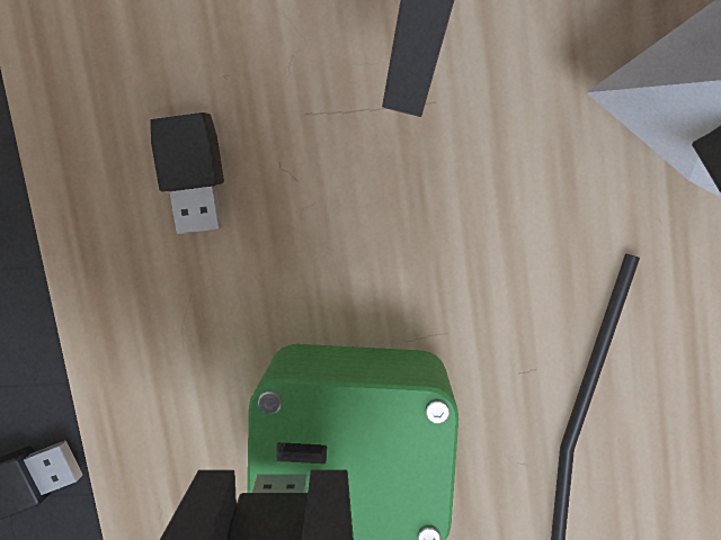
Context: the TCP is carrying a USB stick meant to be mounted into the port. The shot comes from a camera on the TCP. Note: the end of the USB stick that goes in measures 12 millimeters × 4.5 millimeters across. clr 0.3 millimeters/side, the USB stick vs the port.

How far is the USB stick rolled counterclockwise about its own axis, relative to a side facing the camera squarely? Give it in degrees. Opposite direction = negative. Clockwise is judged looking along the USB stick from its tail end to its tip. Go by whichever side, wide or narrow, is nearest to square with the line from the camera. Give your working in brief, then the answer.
Across its tip, its midline runs from (257, 481) to (307, 481)
Square to the camera, that would run from (257, 477) to (306, 486)
So it's rolled about 12° counterclockwise
Answer: 12

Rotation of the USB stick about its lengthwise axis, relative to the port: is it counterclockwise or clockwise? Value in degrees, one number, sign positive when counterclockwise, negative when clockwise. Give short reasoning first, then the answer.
Across its tip, its midline runs from (257, 481) to (307, 481)
Matched to the port, that would run from (257, 480) to (307, 482)
So it's rolled about 2° counterclockwise
Answer: 2

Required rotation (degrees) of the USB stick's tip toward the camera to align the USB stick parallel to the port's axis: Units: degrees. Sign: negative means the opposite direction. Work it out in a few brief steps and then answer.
If it were straight, the USB stick would be seen about 27° from end-on
It's seen about 31° from end-on
Its tail end leans 31 - 27 = 4° away from the camera, so its tip points toward the camera
Answer: -4

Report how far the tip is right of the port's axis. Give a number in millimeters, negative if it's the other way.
-2.5

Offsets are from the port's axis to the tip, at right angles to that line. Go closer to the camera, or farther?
Closer.

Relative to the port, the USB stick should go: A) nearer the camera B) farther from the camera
A
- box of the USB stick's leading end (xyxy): [256, 473, 307, 490]
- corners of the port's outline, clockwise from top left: (276, 442), (327, 445), (326, 464), (276, 461)
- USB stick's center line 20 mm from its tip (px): (271, 532)
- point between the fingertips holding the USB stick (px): (274, 516)
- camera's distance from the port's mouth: 17.7 cm
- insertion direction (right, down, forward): [0.03, -0.16, 0.99]
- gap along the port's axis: 6.7 mm
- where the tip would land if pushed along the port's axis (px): (286, 469)
